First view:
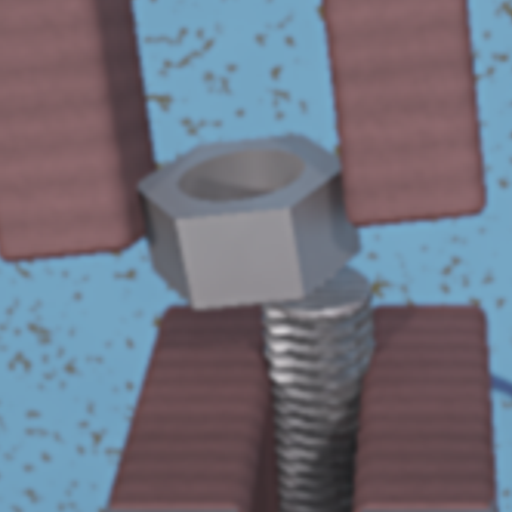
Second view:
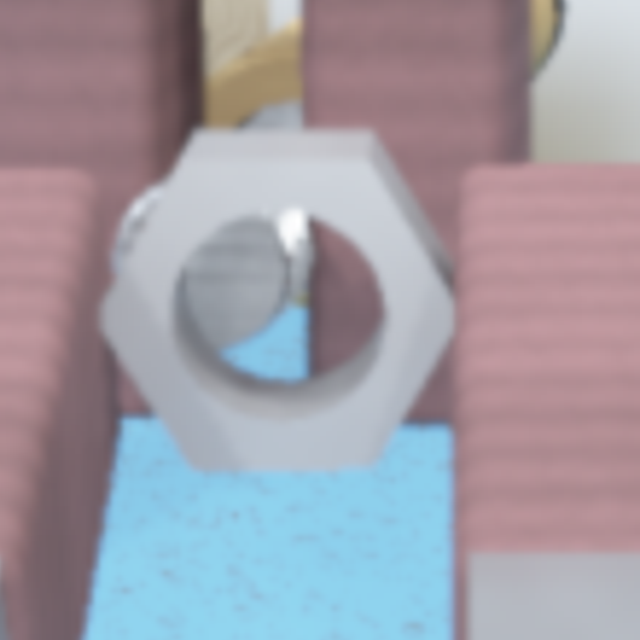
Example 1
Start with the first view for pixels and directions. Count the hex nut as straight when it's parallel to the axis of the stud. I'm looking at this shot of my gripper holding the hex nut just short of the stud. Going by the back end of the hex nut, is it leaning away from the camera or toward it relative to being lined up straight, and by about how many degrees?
Away from the camera, 2°

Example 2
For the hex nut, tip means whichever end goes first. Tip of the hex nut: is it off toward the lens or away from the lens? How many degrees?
Toward the lens, 2°

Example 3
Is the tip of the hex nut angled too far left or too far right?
Too far right

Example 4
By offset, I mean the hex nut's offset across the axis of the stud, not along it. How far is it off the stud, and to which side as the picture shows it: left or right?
4.0 mm to the left

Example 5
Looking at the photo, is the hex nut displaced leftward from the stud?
Yes
